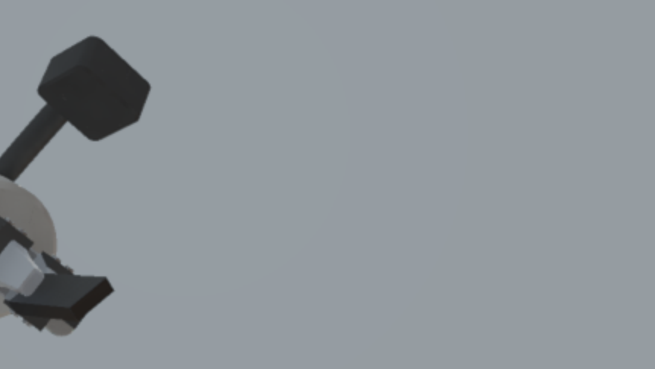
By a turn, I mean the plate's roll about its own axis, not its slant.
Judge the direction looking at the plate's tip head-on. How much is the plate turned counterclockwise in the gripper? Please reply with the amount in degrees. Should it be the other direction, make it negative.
-20
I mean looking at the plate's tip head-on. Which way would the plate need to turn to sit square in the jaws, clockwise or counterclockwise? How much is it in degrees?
20 deg counterclockwise
